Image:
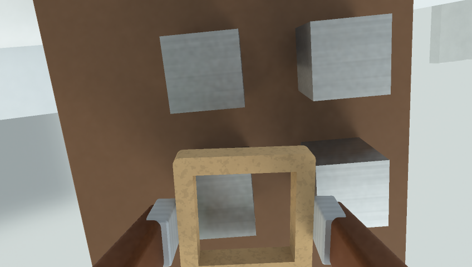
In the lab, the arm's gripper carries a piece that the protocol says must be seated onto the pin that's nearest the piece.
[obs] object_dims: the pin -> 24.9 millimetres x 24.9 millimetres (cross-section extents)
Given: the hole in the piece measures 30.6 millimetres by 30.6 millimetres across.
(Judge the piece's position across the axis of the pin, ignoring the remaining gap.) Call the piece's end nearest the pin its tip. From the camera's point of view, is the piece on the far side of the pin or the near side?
The near side

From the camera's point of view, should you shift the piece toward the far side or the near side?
The far side

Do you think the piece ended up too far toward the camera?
Yes

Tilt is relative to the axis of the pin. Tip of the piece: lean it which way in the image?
Right

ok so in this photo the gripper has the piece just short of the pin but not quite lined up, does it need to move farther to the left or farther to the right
farther to the left

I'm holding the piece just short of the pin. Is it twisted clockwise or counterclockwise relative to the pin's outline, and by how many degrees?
Clockwise, 3.8 degrees.

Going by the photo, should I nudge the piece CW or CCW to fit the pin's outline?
Nudge it 3.8° CCW.
